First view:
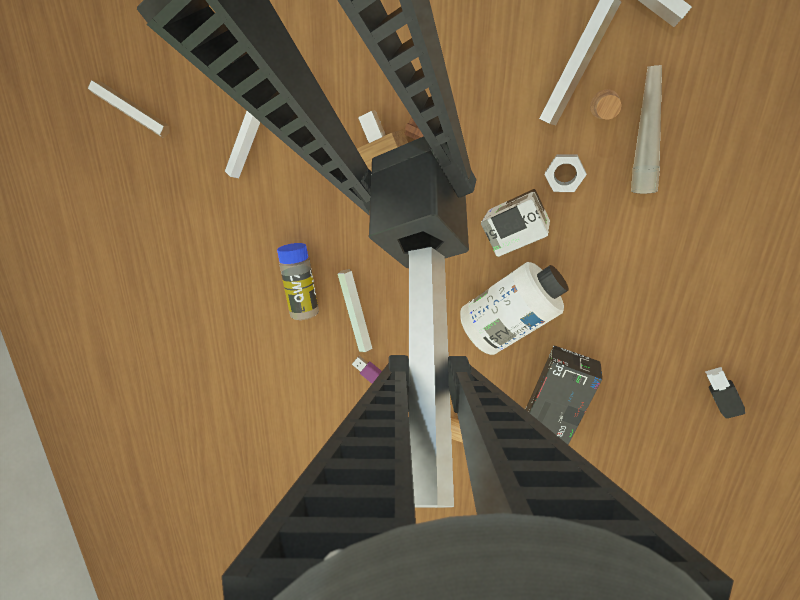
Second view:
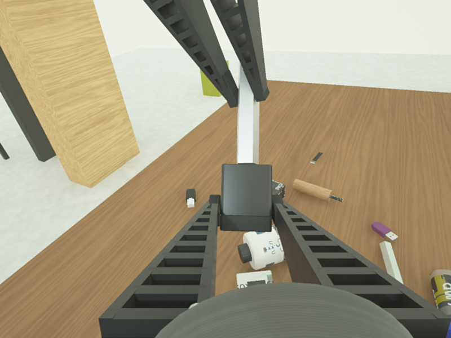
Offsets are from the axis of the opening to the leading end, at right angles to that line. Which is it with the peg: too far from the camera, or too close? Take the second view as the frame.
Too far from the camera, 4.4 mm.
